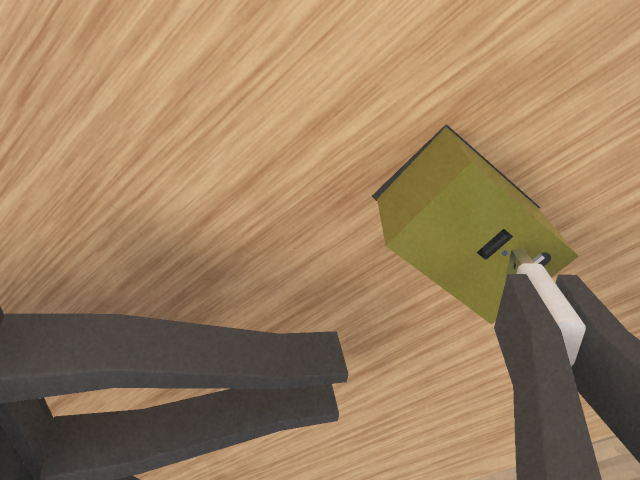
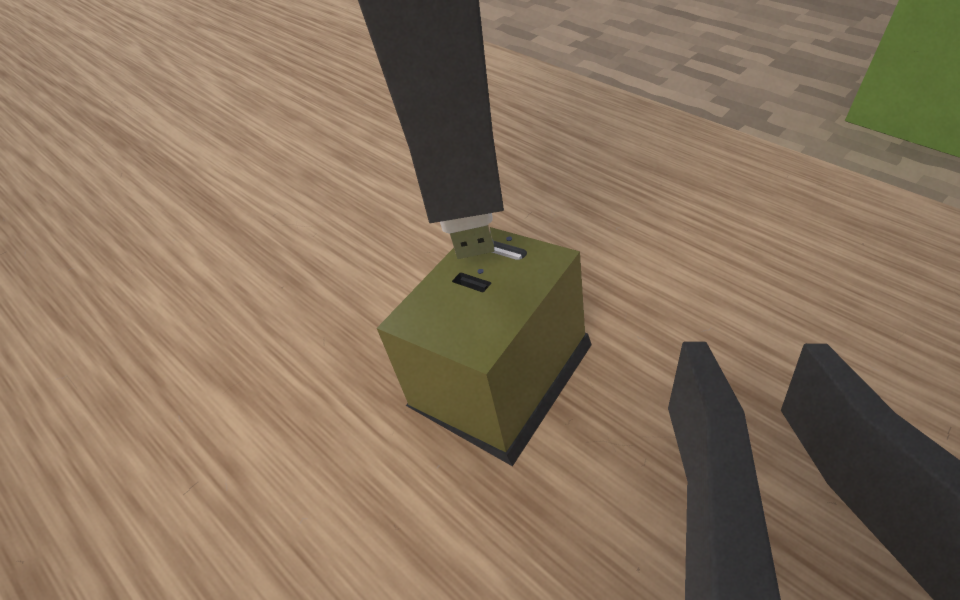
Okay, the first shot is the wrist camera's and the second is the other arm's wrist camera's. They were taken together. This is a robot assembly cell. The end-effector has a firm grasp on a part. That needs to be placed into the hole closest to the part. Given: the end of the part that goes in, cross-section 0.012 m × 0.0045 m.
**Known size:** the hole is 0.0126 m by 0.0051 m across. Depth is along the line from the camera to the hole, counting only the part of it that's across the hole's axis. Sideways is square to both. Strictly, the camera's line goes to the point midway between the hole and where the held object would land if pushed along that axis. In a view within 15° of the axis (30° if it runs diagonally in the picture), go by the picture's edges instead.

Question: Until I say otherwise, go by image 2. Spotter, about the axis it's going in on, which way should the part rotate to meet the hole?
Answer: Clockwise
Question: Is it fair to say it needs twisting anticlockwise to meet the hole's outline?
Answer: No
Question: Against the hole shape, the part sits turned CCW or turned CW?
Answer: CCW
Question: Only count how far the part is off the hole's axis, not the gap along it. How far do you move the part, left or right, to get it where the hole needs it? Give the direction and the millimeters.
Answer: 3 mm left
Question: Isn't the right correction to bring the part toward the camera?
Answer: Yes
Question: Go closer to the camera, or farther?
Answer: Closer.
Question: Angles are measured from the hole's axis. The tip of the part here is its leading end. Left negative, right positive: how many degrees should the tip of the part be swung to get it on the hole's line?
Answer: -2°
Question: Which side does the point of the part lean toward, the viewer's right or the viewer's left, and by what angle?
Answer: The viewer's right, 2°
